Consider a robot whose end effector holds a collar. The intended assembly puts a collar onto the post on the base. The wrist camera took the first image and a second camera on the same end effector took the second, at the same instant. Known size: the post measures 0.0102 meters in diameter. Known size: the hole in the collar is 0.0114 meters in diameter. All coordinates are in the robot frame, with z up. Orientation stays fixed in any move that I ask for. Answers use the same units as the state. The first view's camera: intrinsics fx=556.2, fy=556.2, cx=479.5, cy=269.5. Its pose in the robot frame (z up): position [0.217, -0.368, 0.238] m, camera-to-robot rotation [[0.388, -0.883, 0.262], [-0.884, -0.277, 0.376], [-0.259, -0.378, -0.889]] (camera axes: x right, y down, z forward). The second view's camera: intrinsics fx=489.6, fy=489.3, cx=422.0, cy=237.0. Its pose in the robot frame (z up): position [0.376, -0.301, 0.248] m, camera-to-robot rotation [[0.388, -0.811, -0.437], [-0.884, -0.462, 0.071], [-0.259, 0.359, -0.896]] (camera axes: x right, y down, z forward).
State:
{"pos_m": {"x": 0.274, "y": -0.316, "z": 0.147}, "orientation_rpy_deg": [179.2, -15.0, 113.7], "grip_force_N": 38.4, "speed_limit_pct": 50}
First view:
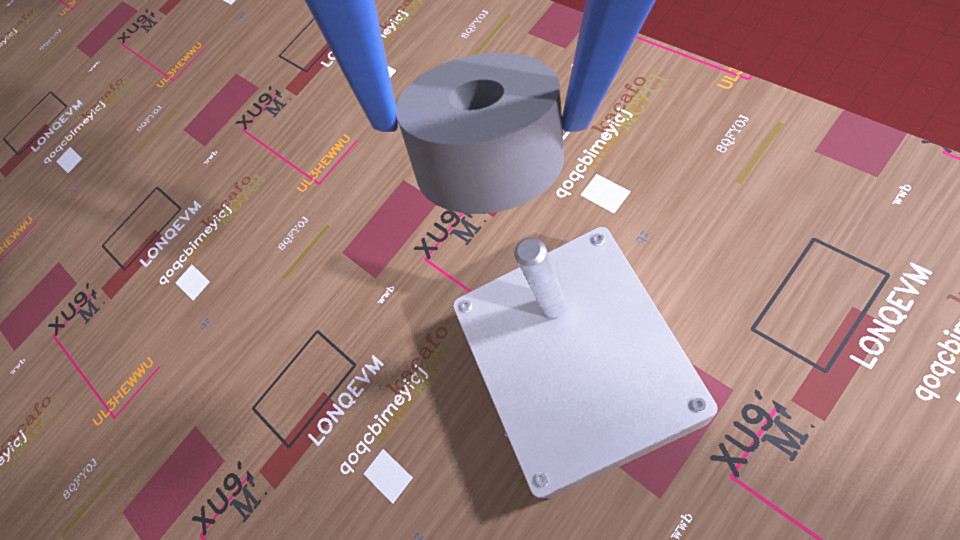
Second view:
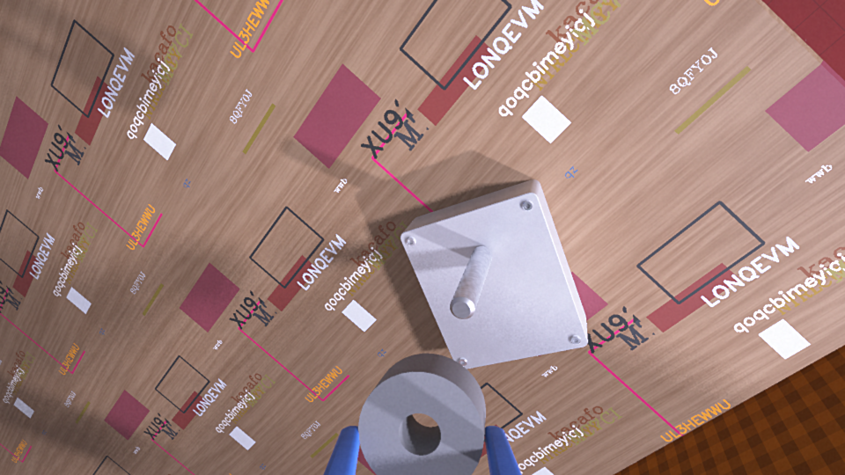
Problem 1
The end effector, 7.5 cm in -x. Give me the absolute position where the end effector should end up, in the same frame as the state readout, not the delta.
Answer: {"x": 0.199, "y": -0.316, "z": 0.147}
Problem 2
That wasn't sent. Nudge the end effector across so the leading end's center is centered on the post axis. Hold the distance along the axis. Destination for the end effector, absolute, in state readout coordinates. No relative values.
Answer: {"x": 0.277, "y": -0.314, "z": 0.147}
